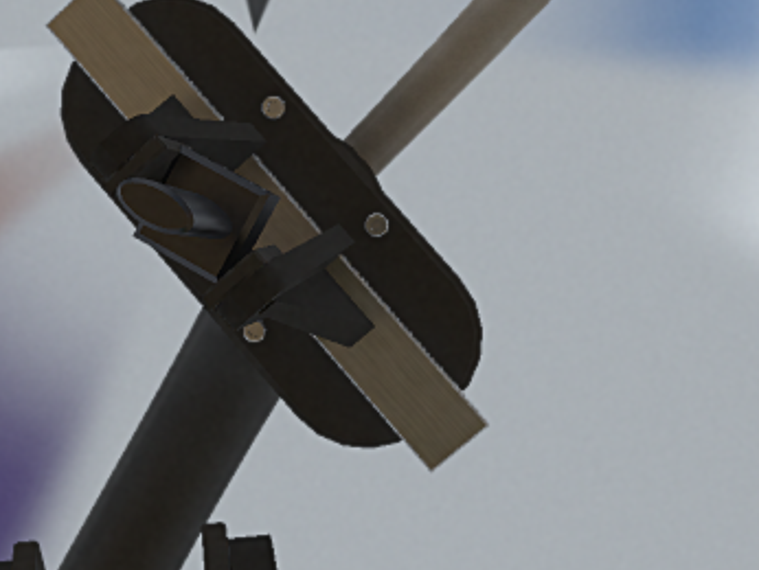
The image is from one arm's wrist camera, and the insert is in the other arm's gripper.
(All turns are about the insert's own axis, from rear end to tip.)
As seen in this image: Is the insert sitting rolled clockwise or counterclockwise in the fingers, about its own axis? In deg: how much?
counterclockwise, 20°
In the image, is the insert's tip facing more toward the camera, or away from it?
toward
